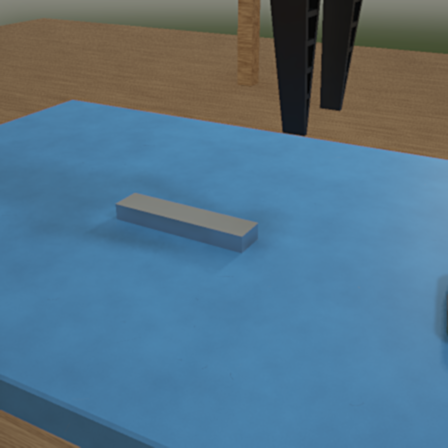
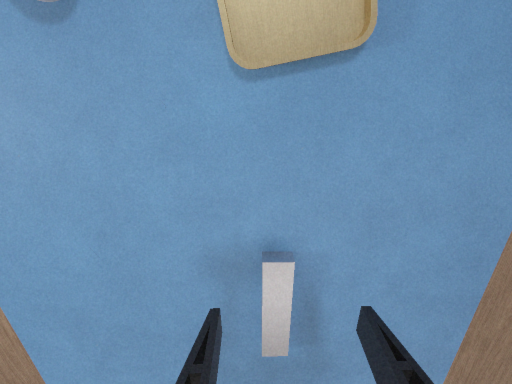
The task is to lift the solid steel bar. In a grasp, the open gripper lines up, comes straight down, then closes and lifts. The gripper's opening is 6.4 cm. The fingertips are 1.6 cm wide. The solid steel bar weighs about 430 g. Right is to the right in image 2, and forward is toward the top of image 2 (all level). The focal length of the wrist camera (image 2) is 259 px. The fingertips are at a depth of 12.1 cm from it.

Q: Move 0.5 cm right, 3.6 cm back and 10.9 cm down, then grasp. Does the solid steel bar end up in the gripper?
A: No

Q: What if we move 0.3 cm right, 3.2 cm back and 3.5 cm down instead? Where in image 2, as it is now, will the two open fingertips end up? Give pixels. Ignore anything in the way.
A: (235, 308) and (335, 307)

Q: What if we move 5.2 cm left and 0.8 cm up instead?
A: (98, 337) and (245, 335)
